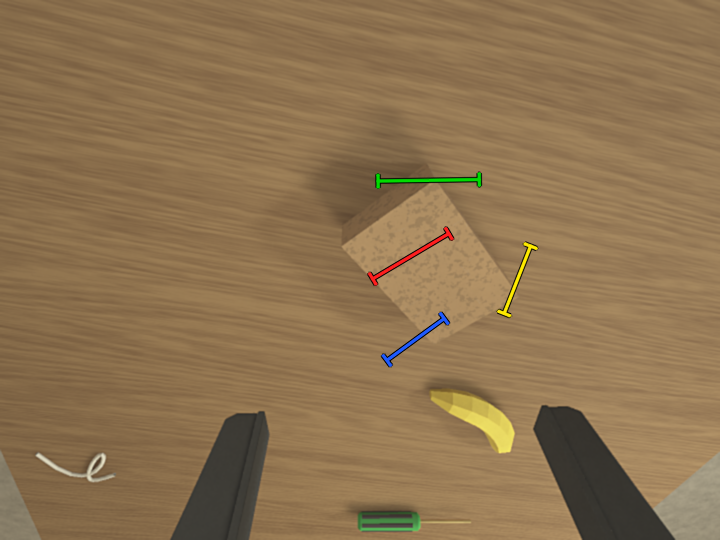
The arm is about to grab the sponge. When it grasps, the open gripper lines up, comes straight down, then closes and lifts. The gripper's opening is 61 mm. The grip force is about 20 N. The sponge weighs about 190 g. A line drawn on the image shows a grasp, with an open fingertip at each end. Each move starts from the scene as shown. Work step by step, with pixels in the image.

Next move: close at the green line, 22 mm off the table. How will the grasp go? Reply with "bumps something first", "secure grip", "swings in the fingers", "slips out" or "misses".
Open fingertips: [378, 181] and [479, 179]
Way in: clear.
The fingers overlap it by 8 mm from their tips.
They meet a corner or a slope.
That's too steep for friction to hold.
Answer: slips out

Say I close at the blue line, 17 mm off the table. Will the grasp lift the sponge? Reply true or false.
Open fingertips: [386, 360] and [444, 318]
Way in: a finger hits the sponge at [445, 326].
Answer: false
